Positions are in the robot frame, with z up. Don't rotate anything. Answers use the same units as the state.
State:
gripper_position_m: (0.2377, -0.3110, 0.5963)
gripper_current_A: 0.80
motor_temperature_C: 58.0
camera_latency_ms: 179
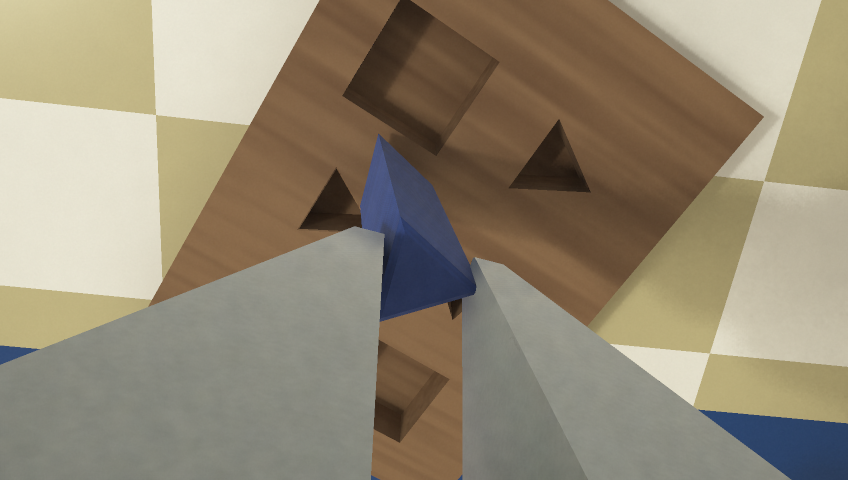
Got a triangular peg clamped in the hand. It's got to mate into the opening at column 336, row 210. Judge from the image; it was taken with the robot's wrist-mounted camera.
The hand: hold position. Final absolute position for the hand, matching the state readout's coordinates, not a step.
(0.2377, -0.3110, 0.5963)
